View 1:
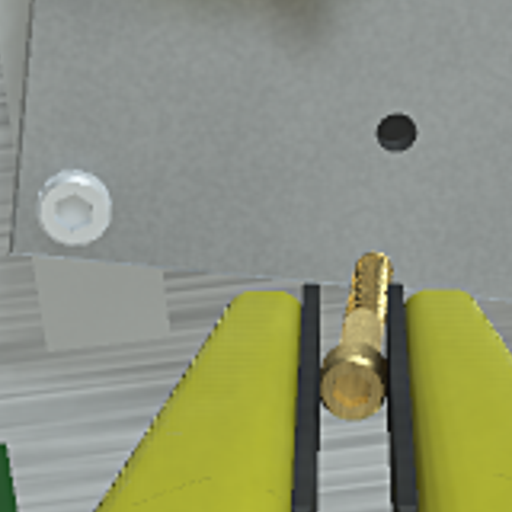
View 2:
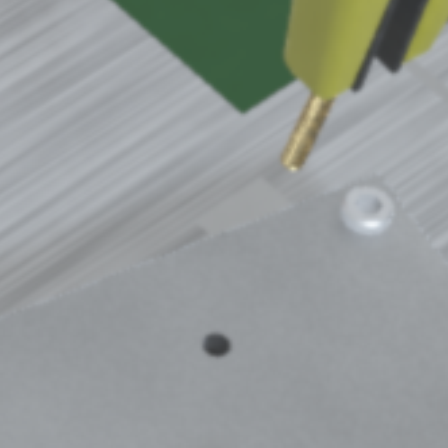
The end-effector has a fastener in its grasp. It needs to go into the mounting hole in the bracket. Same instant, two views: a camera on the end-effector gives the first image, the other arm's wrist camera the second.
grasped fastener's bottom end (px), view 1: [374, 269]
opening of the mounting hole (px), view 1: [396, 133]
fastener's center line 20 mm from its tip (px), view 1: [356, 365]
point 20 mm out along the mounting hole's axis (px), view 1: [423, 209]
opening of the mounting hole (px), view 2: [216, 345]
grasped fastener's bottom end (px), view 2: [291, 161]
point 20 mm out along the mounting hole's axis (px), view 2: [239, 247]
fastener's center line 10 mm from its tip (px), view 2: [319, 103]
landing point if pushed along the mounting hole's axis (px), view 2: [249, 325]
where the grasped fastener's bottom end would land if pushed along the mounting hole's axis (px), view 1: [337, 135]

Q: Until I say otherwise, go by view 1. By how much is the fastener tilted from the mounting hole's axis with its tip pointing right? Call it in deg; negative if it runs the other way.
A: 8

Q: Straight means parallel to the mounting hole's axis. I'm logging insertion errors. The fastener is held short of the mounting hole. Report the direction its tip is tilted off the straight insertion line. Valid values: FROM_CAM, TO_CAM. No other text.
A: FROM_CAM

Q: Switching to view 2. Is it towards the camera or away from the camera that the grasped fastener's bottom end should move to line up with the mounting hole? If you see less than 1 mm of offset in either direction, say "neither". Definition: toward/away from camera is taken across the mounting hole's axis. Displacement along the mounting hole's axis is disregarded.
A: towards

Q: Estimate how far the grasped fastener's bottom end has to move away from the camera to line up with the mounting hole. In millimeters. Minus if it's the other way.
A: -4
